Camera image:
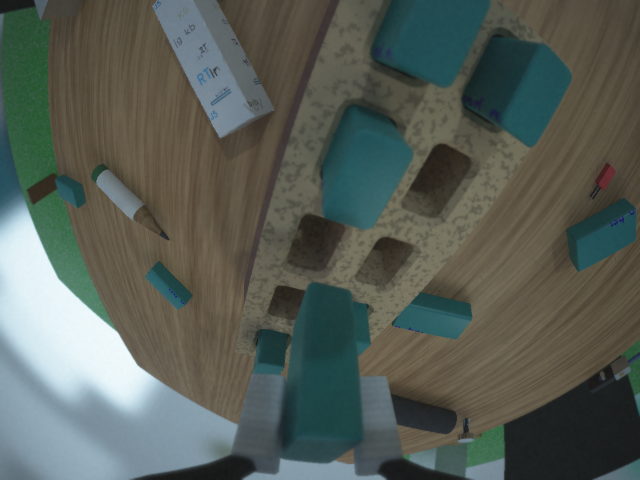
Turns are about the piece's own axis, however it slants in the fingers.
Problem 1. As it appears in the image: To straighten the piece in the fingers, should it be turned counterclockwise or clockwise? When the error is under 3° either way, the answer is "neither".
counterclockwise
